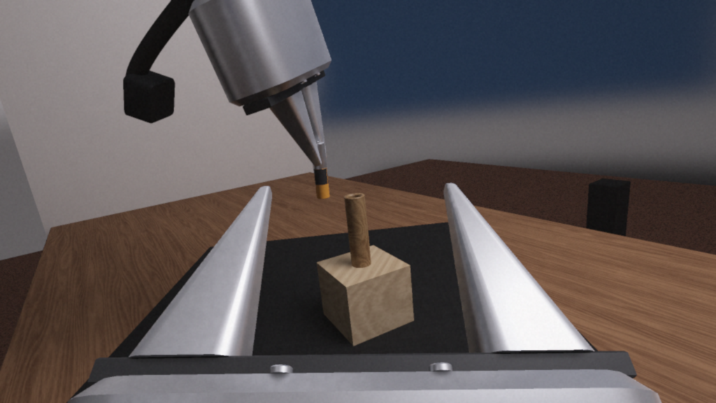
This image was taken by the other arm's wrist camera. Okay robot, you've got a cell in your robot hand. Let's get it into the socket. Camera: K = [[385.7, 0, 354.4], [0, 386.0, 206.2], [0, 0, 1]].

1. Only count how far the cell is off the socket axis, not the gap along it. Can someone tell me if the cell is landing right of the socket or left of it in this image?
It's landing left of it.

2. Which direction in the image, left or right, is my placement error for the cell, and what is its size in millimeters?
Left, 25.5 mm

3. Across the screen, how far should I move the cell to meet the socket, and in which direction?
25.5 mm to the right

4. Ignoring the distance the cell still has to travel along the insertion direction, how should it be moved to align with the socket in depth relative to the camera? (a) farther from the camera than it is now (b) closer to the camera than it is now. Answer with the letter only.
a
